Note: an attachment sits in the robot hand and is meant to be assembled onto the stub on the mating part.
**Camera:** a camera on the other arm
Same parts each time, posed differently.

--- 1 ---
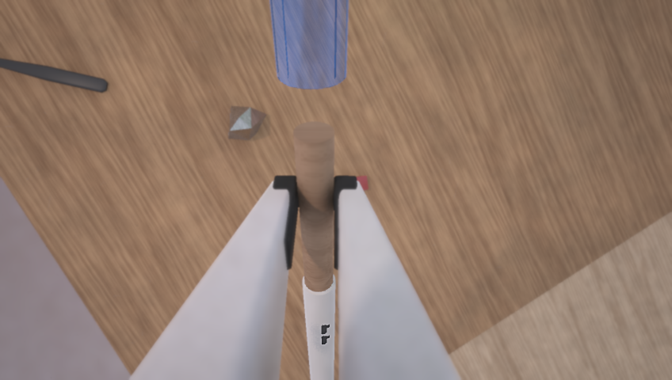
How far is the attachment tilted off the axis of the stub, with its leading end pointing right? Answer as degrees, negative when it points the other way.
0
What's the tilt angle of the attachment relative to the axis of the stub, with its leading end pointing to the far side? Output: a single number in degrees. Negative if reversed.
0
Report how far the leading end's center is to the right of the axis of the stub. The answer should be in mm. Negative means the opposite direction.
0
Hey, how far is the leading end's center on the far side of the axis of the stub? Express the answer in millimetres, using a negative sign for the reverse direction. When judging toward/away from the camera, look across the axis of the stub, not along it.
0
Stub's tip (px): (313, 131)

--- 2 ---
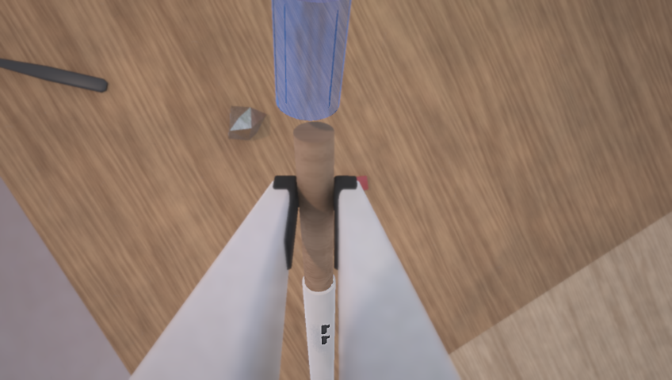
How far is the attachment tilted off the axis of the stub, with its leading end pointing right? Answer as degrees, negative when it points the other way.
-4
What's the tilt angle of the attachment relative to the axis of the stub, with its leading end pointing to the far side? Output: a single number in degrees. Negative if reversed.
8
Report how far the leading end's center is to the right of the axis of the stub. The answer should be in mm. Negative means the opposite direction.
-1
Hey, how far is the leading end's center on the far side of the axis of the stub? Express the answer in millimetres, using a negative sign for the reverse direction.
2
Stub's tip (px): (313, 131)

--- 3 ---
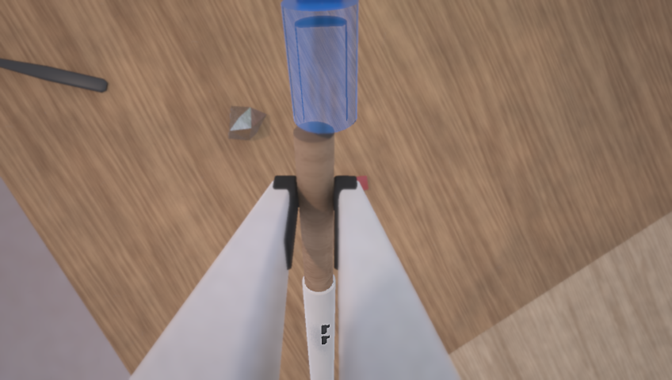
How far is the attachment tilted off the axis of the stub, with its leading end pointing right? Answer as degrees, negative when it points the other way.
2
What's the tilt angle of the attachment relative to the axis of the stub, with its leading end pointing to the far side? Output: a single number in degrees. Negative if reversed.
-1
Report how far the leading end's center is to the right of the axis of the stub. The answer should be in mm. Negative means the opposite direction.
2
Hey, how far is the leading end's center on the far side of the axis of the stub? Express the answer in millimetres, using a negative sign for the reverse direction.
0
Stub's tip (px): (313, 131)

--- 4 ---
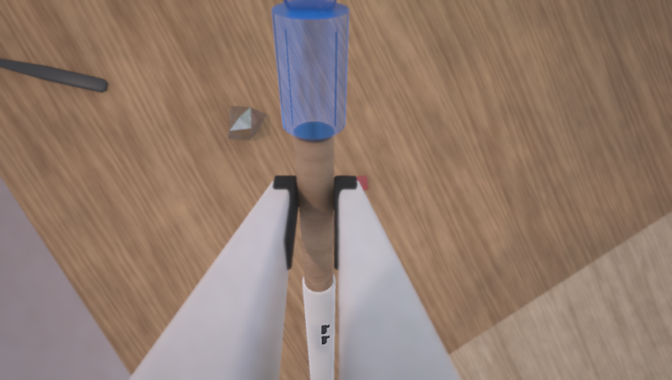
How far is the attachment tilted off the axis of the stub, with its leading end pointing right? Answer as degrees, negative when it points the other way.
0
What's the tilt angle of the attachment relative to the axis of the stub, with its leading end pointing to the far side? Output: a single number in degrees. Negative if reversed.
0
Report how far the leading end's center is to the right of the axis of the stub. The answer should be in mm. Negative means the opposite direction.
0
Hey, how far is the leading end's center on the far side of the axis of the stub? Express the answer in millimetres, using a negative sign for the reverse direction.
0
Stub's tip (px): (313, 131)
